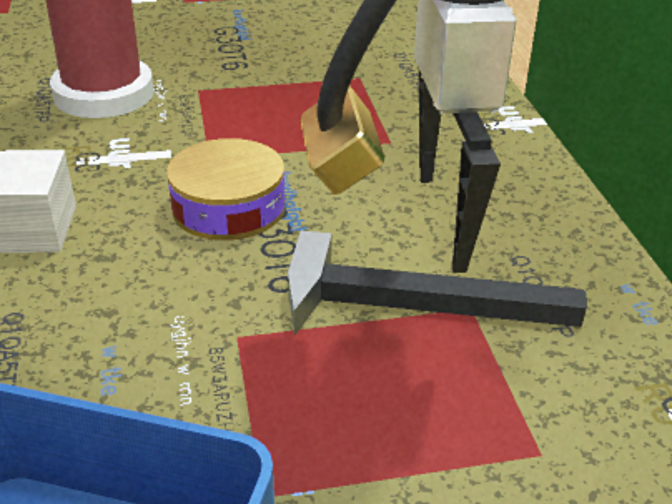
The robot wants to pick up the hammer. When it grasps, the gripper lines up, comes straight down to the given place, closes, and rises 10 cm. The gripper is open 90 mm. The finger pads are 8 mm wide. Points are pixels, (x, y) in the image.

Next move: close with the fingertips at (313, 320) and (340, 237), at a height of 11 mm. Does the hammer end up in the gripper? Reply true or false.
true
